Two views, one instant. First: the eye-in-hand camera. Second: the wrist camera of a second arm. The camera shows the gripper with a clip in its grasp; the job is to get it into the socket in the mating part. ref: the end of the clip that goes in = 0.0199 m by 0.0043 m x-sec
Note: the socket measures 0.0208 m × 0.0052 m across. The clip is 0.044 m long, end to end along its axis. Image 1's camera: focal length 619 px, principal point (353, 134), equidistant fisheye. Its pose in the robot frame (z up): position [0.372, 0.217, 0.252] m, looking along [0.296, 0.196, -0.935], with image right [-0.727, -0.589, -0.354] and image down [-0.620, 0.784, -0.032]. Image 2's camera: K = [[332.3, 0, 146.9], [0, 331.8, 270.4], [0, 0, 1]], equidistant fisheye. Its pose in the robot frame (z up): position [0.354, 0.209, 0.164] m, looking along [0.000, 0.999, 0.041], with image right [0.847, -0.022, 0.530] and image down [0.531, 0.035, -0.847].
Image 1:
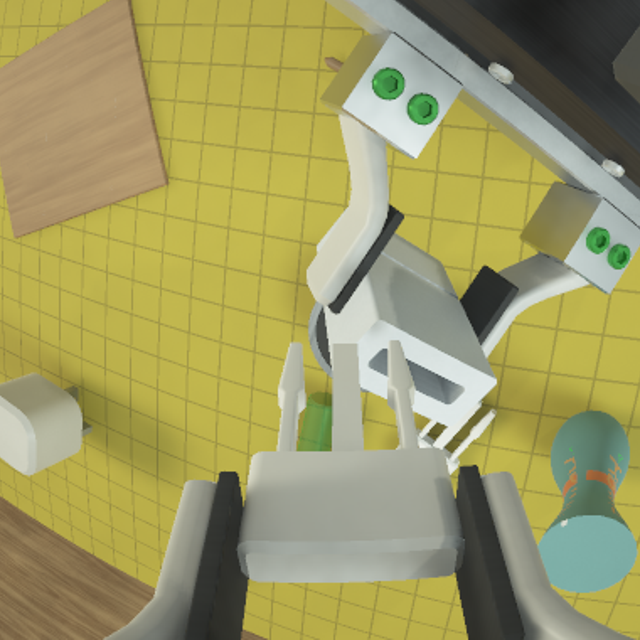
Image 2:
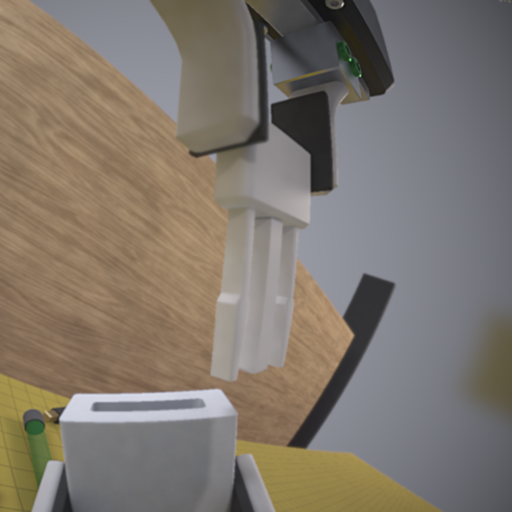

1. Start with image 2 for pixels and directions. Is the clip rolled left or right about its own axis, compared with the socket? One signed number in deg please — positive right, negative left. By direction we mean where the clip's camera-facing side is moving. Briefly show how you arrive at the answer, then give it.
Across its tip, its midline runs from (241, 367) to (260, 373)
Matched to the socket, that would run from (247, 367) to (254, 373)
So it's rolled about 37° right
Answer: 37
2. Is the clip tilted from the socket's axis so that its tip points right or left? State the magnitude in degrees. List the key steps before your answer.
Tip at (250, 370)
30 mm back along its center line: (267, 204)
If it were straight, that would be at (245, 204)
The difference has a component of 21.8 px right
At about 5.38 px/mm, that's 21.8 / 5.38 = 4.1 mm
Its tail end leans asin(4.1 / 30) = 8° that way, so its tip points left
Answer: Left, 8°
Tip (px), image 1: (345, 353)
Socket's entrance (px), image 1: (418, 378)
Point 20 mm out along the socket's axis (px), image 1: (442, 456)
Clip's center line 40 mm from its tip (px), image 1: (350, 540)
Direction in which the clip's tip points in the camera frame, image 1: [-0.03, -0.22, 0.98]
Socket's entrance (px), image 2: (148, 405)
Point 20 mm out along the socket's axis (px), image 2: (144, 297)
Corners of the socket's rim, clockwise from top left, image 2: (93, 401), (202, 397), (207, 407), (89, 411)
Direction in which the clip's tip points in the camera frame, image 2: [-0.10, 1.00, 0.00]
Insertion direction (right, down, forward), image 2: [0.03, 1.00, -0.03]
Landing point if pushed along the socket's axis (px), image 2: (249, 401)
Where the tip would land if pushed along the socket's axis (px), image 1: (341, 331)
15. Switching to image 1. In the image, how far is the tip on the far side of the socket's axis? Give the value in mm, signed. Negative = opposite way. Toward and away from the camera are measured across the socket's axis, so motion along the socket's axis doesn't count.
-15.0
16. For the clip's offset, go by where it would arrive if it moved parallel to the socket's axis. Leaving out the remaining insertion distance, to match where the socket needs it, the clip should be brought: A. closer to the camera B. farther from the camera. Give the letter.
B
